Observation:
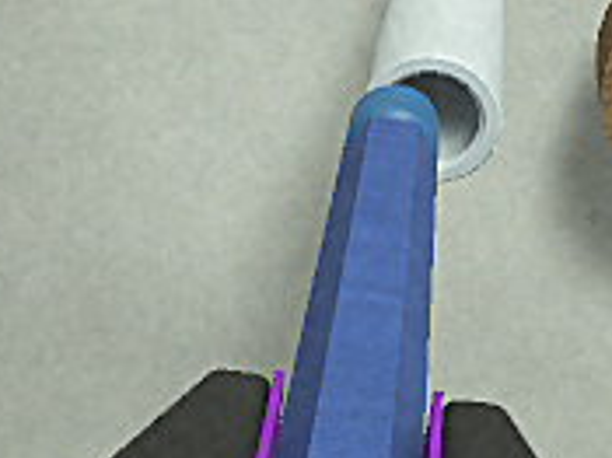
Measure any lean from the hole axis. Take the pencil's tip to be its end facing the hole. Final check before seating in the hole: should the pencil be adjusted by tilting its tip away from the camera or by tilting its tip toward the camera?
It should be adjusted by tilting its tip 4° toward the camera.
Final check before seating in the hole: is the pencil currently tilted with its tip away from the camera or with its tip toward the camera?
It is tilted with its tip 4° away from the camera.
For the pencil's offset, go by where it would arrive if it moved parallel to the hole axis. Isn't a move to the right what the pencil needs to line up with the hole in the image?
Yes
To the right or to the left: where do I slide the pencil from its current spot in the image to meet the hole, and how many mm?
To the right, 4 mm
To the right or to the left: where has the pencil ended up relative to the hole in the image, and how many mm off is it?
To the left, 4 mm
